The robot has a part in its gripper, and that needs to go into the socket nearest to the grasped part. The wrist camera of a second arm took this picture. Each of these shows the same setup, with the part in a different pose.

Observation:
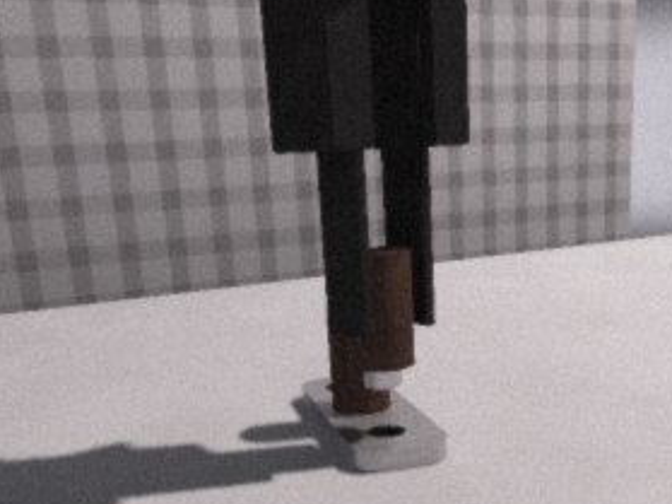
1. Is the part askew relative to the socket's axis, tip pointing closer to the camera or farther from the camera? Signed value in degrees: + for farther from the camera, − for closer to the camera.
0
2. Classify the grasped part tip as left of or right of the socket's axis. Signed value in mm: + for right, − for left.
0.0
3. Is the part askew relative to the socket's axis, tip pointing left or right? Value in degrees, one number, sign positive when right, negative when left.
0
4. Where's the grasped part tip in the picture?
(383, 384)
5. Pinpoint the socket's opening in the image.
(386, 431)

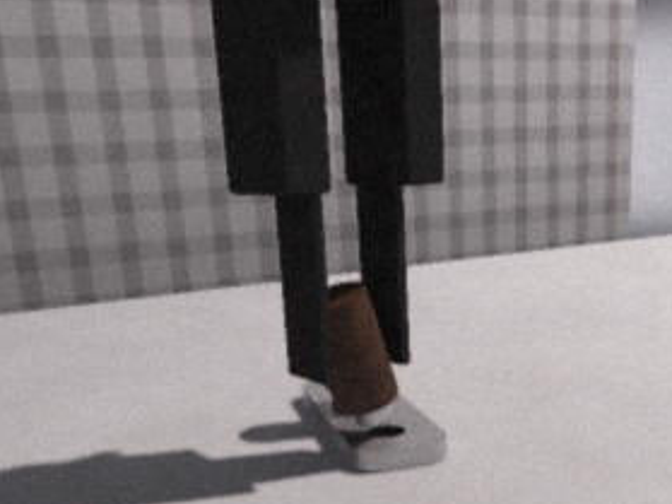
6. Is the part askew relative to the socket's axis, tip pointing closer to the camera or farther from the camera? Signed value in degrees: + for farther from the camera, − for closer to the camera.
10
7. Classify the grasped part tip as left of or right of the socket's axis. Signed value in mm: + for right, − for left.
-3.6
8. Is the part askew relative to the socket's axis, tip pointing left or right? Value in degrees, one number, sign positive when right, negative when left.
14
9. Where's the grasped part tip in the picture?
(373, 416)
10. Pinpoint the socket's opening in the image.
(386, 431)

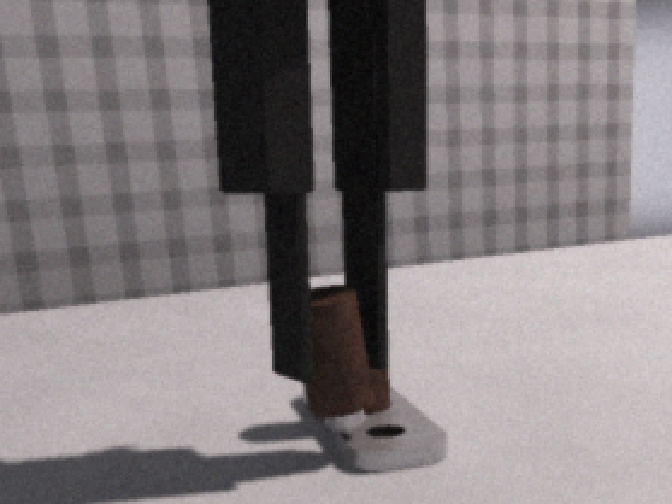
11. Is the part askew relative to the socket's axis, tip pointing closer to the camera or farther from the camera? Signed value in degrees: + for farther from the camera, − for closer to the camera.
7
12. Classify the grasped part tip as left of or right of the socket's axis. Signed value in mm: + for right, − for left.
-12.8
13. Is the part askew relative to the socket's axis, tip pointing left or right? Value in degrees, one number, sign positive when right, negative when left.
6
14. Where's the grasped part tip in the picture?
(345, 422)
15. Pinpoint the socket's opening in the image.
(386, 431)

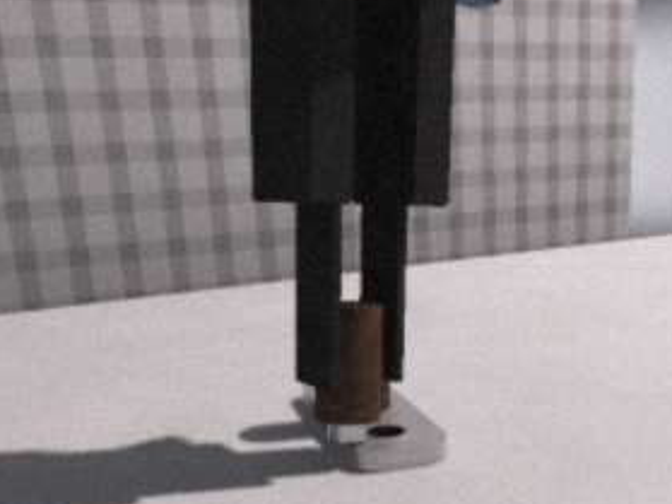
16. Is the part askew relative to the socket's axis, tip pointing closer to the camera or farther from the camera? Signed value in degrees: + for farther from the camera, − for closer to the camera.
-3
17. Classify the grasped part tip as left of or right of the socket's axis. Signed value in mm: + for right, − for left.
-12.5
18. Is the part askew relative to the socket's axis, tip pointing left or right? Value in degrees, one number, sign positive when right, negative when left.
-4
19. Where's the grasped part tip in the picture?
(347, 437)
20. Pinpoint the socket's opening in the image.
(386, 431)

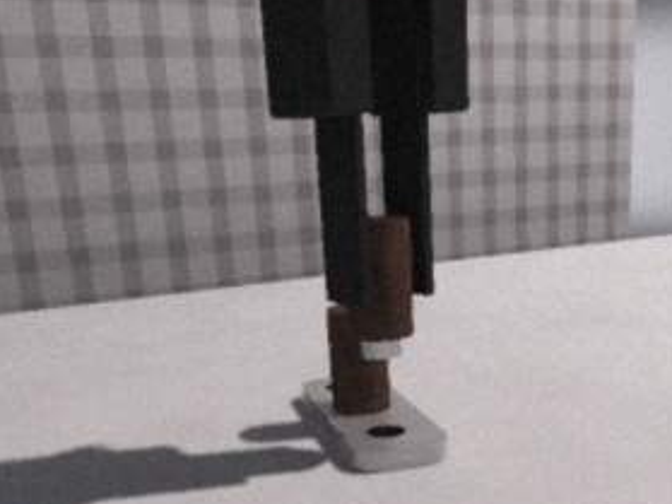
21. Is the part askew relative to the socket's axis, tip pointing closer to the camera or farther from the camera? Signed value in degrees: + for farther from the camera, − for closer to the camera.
0
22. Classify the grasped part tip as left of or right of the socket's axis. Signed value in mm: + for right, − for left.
0.1
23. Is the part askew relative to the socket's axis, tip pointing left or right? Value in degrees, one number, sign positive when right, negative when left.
0
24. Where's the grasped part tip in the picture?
(382, 355)
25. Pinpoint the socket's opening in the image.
(386, 431)

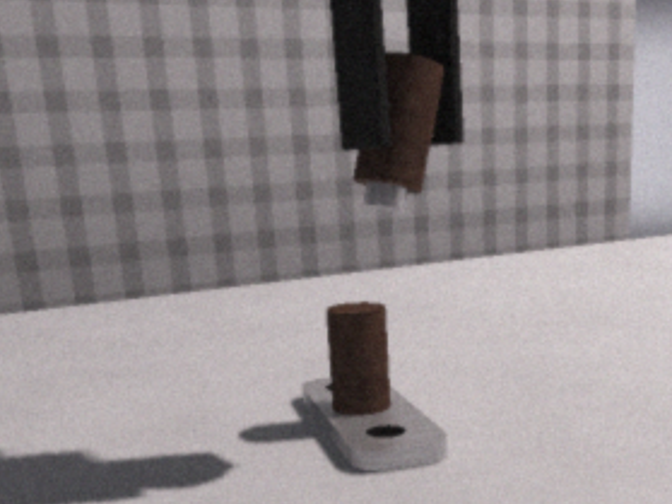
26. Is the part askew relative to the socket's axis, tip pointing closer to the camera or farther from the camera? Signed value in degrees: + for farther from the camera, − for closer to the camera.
-10
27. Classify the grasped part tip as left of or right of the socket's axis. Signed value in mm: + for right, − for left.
2.8
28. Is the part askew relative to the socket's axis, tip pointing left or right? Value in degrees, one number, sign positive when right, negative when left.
-13
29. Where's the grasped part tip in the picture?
(383, 208)
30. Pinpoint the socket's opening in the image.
(386, 431)
